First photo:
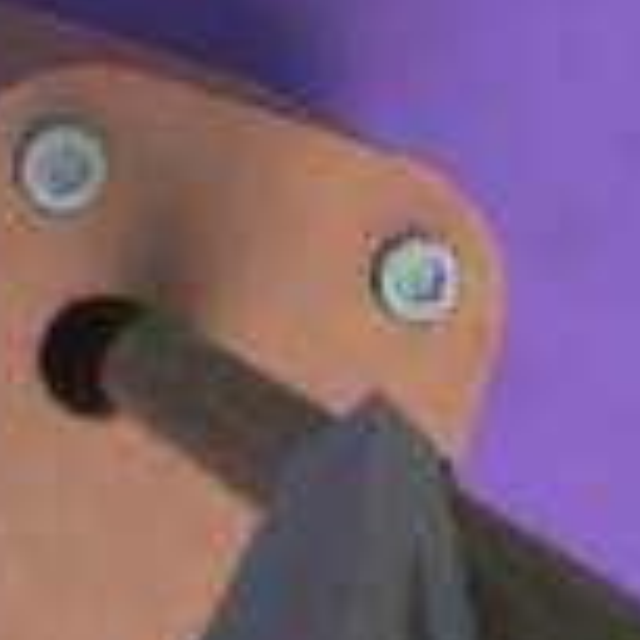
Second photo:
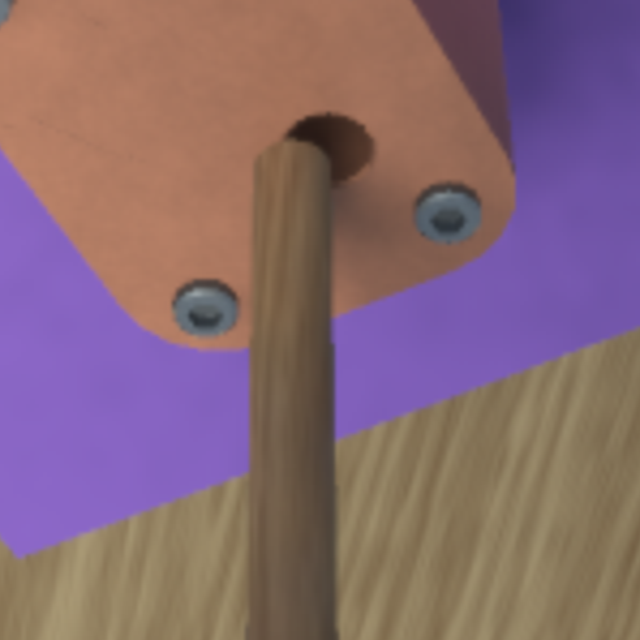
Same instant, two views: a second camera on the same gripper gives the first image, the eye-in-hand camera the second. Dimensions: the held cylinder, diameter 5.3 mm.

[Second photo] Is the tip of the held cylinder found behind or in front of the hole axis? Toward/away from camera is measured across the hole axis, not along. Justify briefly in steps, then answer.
The second photo: tip at (292, 170), hole at (327, 151)
The first photo: tip at (155, 370), hole at (101, 356)
Let g be the gap along the axis, d the offset away from the second photo's camera, and s the offset to the right in the second photo
s ≈ -2.4 mm
In the second photo it looks 1.2 mm out along the axis: 0.63 g + 0.77 d + 0.01 s = 1.2
In the first photo it looks -1.3 mm across the axis (down is positive): -1.0 d - 0.04 s = -1.3
Solving: g = 0.2 mm, d = 1.4 mm
=> Behind

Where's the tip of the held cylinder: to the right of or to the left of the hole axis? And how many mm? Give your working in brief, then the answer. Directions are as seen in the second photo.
Tip at (292, 170), hole at (327, 151)
Gap along the axis ≈ 0.2 mm
Pushed straight in, it lands at (292, 167)
Its miss has a component of 35.8 px to the left
Scale that way ≈ 14.78 px/mm
Offset = 35.8 / 14.78 = 2.4 mm
=> Left, 2.4 mm

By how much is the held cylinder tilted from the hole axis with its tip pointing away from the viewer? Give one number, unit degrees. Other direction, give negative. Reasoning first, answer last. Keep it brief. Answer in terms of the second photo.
Tip at (292, 170)
30 mm back along its center line: (292, 502)
If it were straight, that would be at (294, 489)
The difference has a component of 12.9 px away from the viewer
At about 11.59 px/mm, that's 12.9 / 11.59 = 1.1 mm
Its rear end leans asin(1.1 / 30) = 2° that way, so its tip points toward the viewer
=> -2
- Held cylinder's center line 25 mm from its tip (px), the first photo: (295, 462)
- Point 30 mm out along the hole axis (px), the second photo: (334, 469)
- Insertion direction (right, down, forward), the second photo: [-0.01, -0.66, 0.75]
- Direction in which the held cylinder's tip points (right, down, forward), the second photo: [0.00, -0.69, 0.72]
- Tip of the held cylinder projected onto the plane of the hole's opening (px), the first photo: (154, 369)
